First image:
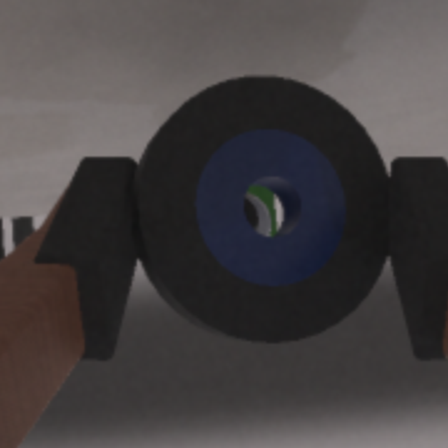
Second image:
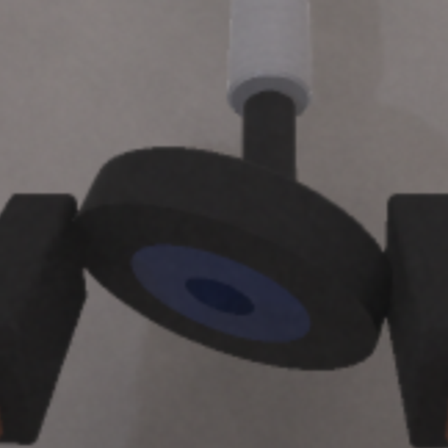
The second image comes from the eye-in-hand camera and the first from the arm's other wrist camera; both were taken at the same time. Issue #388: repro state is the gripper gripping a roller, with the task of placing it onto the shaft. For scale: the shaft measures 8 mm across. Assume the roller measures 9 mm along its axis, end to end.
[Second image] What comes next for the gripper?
Swing the roller's rear end 19 degrees right and 4 degrees closer to the camera, pivoting on its leading end. Shift the roller 0.0036 m right. Then slide it straight on.
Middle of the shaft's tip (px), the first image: (235, 217)
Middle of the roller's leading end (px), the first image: (255, 213)
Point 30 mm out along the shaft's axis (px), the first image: (228, 202)
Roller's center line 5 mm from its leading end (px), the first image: (264, 209)
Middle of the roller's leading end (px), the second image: (242, 239)
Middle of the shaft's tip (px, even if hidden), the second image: (268, 197)
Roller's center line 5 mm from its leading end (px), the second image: (230, 270)
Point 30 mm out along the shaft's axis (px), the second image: (267, 396)
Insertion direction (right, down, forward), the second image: [0.00, -0.80, 0.60]
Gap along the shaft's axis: 0.0070 m
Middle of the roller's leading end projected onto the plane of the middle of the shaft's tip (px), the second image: (243, 197)
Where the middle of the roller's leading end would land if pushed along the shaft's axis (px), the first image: (255, 216)

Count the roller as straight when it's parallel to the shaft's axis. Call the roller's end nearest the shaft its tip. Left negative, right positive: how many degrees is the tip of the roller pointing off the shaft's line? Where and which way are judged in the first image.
-19°

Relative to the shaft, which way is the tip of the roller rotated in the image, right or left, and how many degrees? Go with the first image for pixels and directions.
Left, 19 degrees
